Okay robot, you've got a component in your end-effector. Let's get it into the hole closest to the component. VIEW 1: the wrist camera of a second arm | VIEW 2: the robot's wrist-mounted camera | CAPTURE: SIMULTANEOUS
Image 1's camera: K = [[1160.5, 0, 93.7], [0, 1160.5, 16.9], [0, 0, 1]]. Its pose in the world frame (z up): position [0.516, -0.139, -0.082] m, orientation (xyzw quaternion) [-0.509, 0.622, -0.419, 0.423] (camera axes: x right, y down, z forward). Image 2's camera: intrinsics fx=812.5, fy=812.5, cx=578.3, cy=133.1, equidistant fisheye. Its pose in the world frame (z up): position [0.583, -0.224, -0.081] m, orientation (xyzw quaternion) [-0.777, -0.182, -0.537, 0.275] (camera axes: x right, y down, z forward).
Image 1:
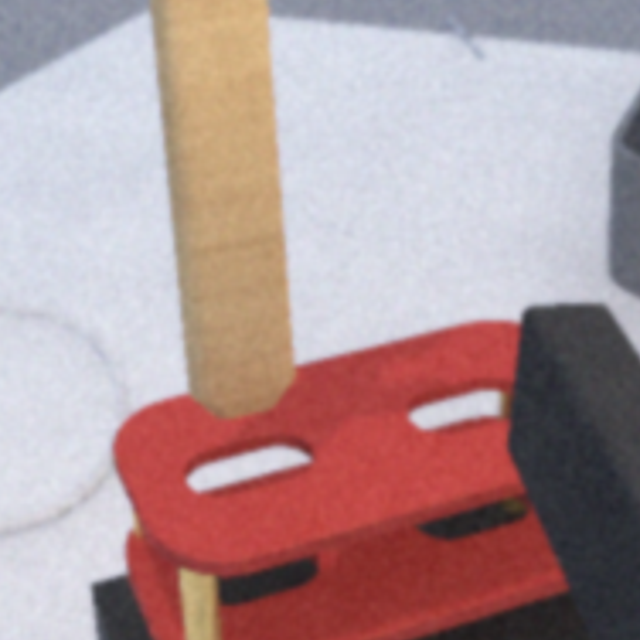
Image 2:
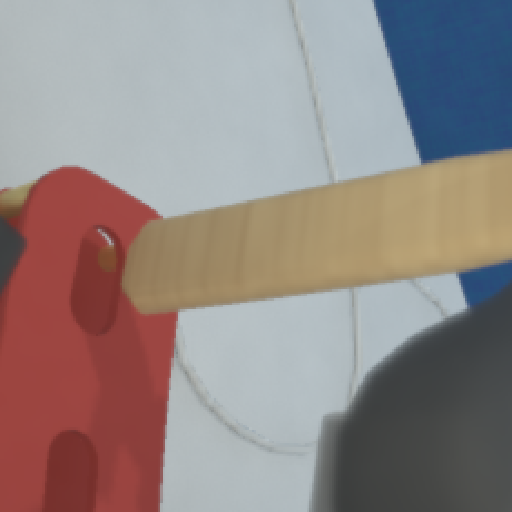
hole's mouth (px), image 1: (249, 463)
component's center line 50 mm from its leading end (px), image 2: (394, 225)
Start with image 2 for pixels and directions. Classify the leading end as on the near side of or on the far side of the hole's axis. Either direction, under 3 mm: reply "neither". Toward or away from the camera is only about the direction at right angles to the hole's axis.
neither
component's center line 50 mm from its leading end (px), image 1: (215, 73)
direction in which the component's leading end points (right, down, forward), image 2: [-0.95, 0.20, 0.23]
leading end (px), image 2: (133, 269)
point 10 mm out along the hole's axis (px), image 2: (134, 271)
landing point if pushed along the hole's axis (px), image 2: (97, 277)
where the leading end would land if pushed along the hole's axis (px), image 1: (248, 465)
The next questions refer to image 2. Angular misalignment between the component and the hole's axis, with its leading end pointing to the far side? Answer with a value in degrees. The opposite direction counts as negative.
-3
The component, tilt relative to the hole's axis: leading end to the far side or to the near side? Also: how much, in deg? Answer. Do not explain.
near side, 3 degrees
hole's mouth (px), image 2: (98, 279)
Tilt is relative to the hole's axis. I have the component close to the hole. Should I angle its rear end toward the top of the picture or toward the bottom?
Top
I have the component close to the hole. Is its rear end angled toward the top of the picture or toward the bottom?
Bottom
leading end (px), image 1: (244, 406)
